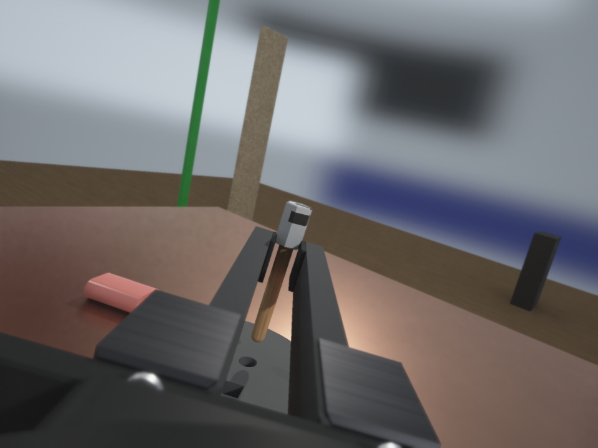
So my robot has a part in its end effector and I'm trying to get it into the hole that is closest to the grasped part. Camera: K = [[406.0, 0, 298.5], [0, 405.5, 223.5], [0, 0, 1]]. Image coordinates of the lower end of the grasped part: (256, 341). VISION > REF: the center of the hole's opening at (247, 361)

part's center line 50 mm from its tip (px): (288, 238)
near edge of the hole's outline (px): (246, 366)
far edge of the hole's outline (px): (248, 356)
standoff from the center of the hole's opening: 8 mm
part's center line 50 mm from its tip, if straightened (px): (278, 237)
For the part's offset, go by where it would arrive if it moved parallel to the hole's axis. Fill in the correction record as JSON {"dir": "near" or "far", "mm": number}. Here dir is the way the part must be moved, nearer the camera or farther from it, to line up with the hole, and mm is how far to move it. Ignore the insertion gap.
{"dir": "near", "mm": 5}
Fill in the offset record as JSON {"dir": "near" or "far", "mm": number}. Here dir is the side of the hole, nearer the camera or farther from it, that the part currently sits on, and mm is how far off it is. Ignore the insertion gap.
{"dir": "far", "mm": 5}
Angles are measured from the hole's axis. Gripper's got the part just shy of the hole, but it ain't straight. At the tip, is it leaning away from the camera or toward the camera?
Toward
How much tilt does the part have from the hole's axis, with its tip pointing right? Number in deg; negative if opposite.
-5
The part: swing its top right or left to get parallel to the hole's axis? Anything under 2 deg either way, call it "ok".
left
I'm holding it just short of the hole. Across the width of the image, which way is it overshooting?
To the right.
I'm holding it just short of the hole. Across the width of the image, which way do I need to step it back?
To the left.
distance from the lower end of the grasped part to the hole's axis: 5 mm
